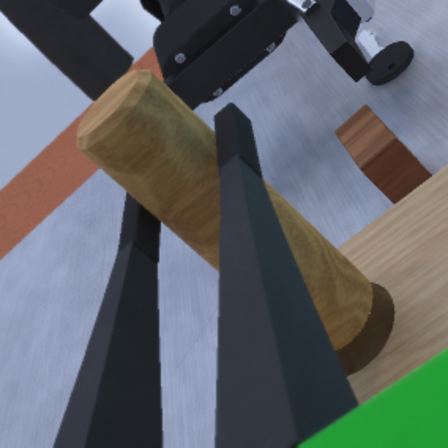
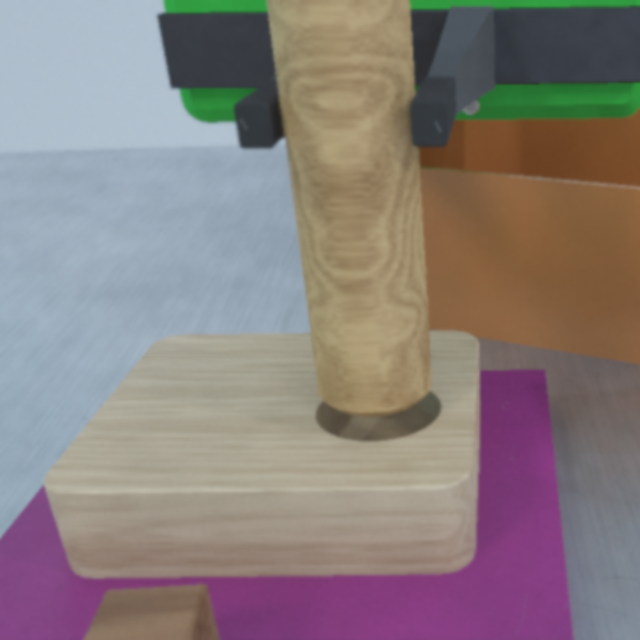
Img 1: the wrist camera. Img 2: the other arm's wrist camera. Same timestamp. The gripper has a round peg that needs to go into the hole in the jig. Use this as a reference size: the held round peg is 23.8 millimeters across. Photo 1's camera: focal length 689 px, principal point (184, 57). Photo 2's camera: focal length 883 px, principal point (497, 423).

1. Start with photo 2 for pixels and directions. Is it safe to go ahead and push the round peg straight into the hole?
Yes. It's lined up and straight, so guide it straight in.

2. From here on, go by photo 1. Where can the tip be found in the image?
(338, 315)

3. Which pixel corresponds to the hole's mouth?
(350, 327)

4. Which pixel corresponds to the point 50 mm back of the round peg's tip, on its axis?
(205, 192)

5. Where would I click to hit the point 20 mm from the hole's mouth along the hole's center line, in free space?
(299, 281)

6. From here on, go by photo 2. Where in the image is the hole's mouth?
(378, 409)

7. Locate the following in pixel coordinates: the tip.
(376, 393)

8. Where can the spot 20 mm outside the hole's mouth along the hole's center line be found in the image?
(370, 322)

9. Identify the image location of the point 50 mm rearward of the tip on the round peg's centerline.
(353, 150)

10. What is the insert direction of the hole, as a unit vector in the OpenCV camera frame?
[0.02, 0.87, 0.50]

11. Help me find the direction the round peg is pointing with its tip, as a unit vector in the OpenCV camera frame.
[0.02, 0.87, 0.49]

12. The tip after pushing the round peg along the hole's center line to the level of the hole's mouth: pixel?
(378, 411)

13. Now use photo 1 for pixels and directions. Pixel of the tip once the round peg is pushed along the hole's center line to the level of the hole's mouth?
(349, 325)

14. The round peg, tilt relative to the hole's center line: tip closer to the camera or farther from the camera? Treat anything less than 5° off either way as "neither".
neither

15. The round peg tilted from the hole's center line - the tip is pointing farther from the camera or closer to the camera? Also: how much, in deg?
0°
